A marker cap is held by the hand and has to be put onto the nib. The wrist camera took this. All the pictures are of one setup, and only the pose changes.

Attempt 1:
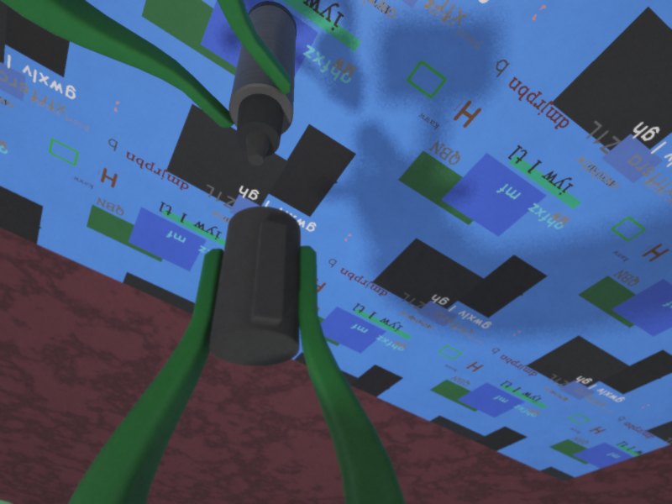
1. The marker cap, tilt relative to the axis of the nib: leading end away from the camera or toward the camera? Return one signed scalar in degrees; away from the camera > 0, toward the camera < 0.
0
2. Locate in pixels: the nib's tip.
(255, 159)
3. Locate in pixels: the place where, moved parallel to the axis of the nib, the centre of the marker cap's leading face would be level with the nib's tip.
(270, 165)
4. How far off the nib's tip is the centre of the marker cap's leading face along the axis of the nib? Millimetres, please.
24 mm

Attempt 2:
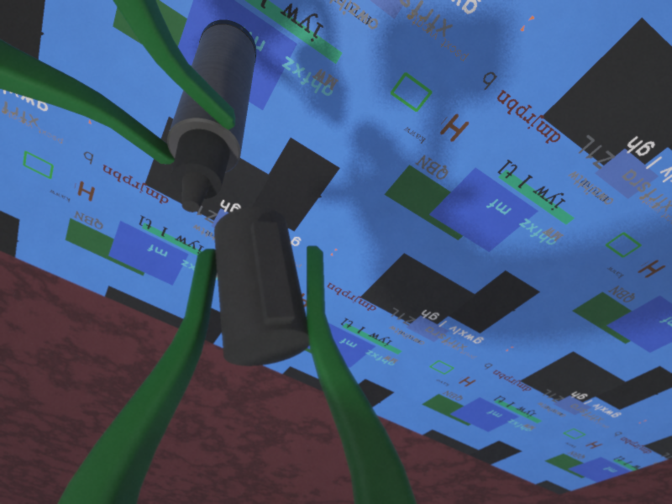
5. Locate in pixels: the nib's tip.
(190, 206)
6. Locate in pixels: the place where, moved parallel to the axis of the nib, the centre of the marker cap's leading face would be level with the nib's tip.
(253, 212)
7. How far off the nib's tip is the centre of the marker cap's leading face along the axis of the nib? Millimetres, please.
6 mm

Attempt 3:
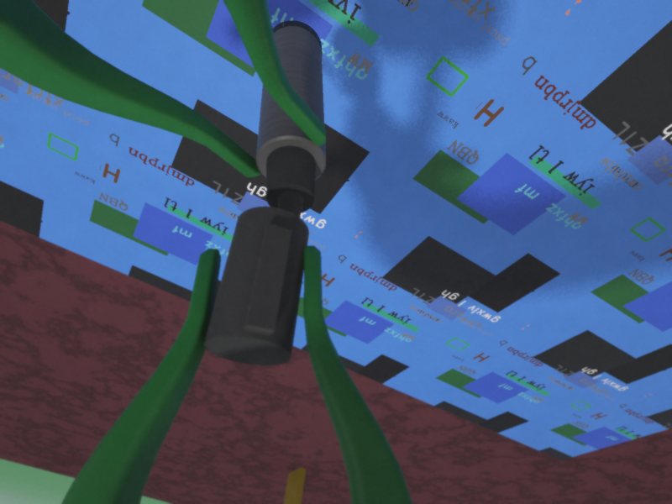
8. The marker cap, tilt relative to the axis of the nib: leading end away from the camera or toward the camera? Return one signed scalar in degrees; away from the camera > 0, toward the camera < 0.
-1
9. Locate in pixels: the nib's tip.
(289, 226)
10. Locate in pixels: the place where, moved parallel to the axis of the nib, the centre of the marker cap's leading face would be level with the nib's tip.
(273, 220)
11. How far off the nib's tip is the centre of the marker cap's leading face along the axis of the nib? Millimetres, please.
2 mm

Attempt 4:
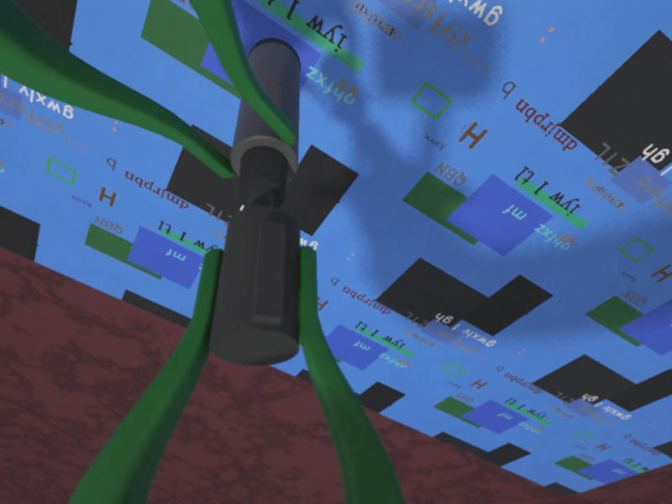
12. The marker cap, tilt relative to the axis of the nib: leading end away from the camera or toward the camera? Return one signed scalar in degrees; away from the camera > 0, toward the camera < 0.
0
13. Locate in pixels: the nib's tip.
(259, 219)
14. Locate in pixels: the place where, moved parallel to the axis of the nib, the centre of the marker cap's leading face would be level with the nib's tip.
(266, 211)
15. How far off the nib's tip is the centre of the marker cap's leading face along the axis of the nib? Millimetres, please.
6 mm

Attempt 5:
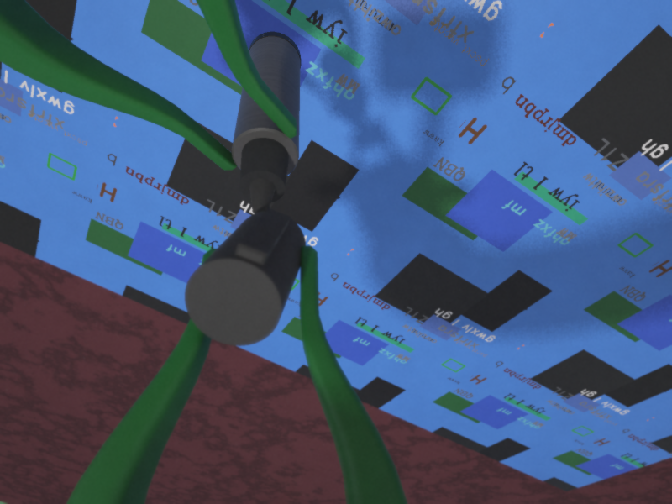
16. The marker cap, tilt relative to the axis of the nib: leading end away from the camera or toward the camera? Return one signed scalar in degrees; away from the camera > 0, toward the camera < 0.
30
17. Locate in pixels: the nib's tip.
(260, 210)
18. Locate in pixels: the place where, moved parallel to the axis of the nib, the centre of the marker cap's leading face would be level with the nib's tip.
(273, 213)
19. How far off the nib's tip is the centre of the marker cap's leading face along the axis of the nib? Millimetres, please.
11 mm

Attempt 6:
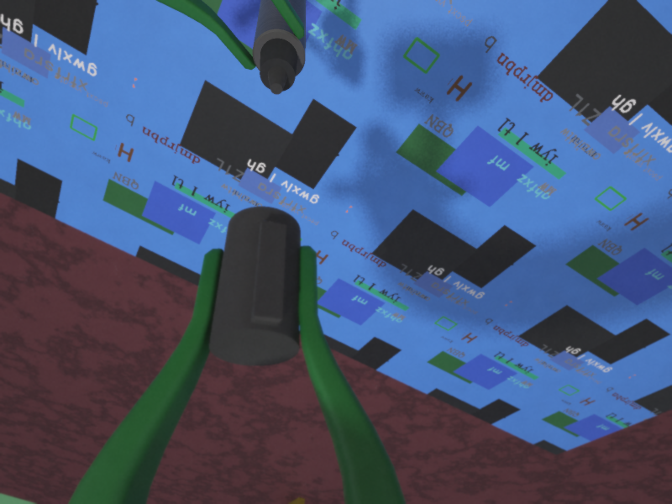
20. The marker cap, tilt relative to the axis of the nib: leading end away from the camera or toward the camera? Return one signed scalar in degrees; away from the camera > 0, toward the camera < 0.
0
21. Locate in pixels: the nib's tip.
(276, 89)
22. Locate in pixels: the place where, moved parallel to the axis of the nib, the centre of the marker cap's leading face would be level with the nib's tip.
(276, 89)
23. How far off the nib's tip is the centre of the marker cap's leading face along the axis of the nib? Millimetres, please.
65 mm

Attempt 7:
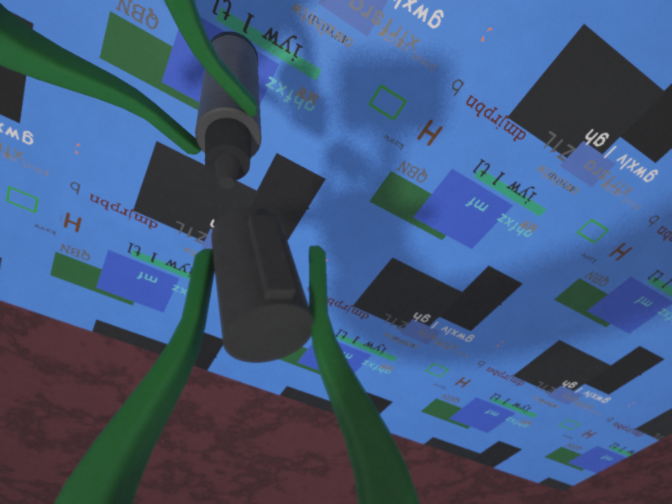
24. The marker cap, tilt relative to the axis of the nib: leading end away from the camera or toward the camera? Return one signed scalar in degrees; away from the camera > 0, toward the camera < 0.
7
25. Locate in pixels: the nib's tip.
(226, 182)
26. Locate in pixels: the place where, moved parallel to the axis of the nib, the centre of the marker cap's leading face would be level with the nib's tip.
(247, 188)
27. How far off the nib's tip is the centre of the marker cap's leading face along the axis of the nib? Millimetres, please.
19 mm

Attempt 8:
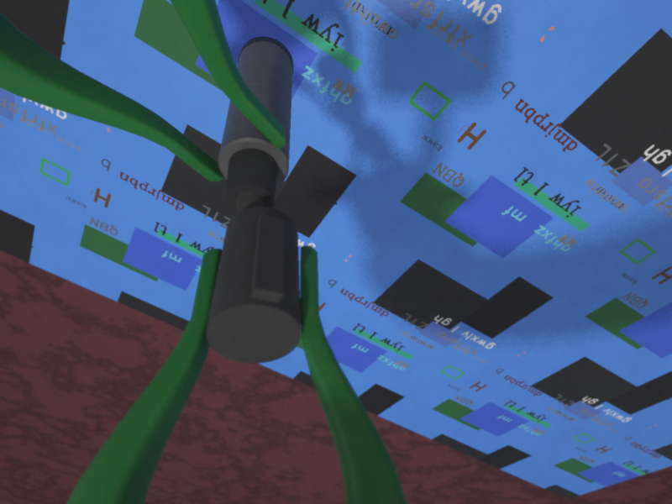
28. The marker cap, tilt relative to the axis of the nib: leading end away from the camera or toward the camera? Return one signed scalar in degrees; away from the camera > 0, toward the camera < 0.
13
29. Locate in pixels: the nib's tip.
(246, 225)
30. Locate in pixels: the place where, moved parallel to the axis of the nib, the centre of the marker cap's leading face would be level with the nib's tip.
(263, 227)
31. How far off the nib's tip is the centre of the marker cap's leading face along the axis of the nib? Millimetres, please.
3 mm
